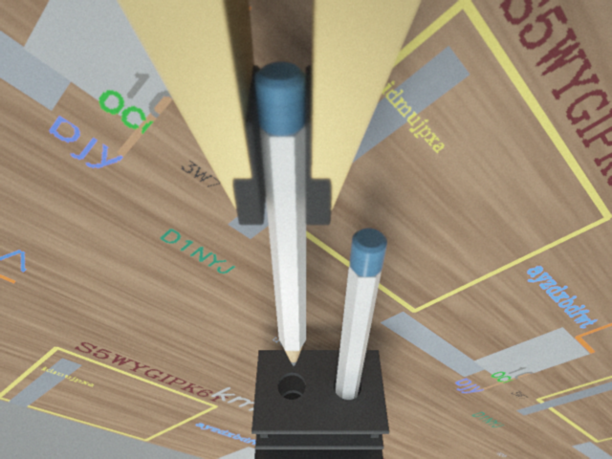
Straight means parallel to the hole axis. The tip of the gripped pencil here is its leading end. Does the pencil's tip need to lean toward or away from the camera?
It needs to lean toward the camera.
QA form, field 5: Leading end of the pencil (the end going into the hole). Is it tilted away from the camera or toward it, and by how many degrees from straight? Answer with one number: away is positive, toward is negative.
2°
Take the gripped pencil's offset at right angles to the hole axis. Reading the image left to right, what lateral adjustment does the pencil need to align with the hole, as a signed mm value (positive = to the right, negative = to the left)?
-1.2 mm
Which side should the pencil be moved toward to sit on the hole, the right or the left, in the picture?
left
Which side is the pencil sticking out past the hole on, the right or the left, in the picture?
right
